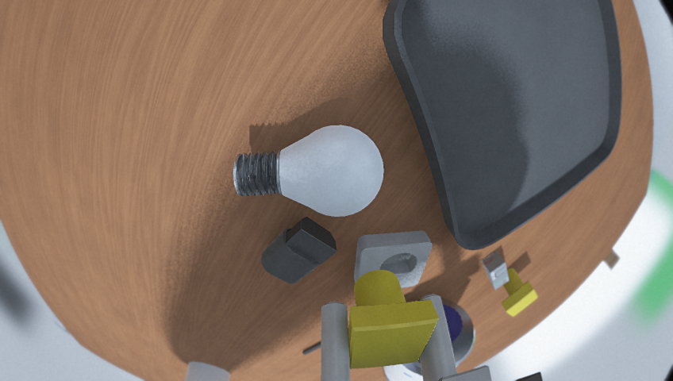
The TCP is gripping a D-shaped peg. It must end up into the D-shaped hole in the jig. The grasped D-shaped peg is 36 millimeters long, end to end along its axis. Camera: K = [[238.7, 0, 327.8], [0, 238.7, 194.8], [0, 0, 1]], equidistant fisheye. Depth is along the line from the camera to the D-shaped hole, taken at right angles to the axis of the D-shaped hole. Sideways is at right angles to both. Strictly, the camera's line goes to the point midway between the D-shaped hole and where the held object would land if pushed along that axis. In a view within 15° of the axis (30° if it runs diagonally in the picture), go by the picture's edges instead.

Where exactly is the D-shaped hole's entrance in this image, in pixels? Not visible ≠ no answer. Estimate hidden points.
(398, 267)
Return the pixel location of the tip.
(376, 287)
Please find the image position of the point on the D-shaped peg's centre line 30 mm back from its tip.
(388, 337)
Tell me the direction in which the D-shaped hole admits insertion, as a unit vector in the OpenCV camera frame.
[-0.06, -0.52, 0.85]
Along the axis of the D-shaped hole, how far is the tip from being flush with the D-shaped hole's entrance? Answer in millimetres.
20 mm
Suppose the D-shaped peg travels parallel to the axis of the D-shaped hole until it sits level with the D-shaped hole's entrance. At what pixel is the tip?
(369, 257)
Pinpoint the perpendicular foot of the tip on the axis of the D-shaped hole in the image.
(408, 294)
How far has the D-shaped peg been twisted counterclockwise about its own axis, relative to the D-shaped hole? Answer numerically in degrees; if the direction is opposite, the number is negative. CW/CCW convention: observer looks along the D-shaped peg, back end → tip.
0
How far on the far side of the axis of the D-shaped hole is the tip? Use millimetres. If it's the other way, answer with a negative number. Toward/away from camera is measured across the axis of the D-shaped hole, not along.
-17
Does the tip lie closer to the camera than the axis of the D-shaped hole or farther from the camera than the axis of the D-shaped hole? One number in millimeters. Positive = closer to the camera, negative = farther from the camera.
17
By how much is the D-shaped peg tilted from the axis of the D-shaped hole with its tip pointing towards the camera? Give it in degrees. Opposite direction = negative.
-11
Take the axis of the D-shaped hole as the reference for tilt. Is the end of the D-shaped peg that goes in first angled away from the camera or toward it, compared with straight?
away
